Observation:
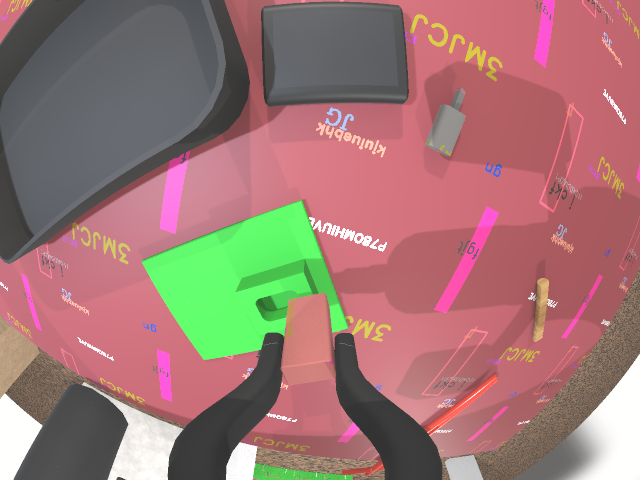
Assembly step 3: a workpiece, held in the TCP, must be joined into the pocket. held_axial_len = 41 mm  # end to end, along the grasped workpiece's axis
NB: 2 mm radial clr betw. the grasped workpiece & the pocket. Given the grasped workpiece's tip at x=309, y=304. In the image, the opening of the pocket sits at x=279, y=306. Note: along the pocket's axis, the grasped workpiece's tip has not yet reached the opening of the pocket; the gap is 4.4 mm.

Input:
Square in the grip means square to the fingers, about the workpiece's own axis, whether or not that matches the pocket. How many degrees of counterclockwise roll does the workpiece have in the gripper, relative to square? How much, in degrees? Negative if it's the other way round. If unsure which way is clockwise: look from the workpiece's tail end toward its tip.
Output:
12

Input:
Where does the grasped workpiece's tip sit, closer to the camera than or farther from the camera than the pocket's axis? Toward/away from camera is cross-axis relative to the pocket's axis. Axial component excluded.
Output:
Closer

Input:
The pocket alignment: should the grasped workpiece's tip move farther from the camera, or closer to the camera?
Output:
Farther

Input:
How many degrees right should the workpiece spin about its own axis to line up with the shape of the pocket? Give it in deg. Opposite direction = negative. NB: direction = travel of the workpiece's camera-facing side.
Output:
-6

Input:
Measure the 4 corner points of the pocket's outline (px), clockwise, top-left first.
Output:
x=253, y=300, x=295, y=288, x=305, y=312, x=265, y=322

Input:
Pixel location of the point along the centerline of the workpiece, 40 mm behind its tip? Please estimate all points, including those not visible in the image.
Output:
x=308, y=371

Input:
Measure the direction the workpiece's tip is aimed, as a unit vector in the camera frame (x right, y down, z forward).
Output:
[-0.03, -0.36, 0.93]

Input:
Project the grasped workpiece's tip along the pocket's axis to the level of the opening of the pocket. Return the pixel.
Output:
x=309, y=299
